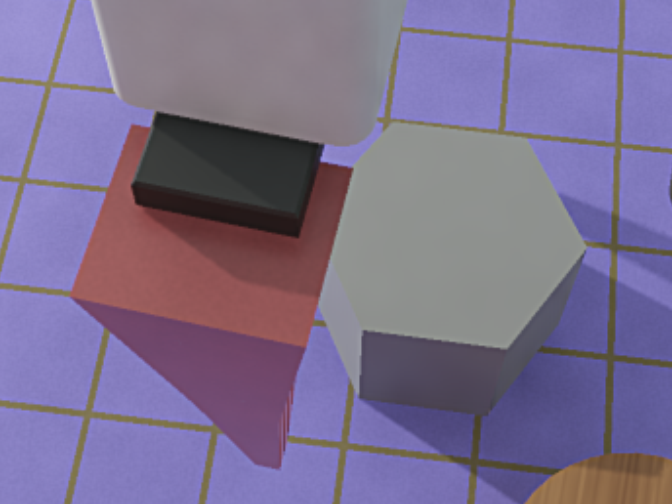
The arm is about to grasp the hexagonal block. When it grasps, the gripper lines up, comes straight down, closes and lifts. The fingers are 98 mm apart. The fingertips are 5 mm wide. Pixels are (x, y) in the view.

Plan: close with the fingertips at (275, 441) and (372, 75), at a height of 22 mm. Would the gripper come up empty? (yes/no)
yes
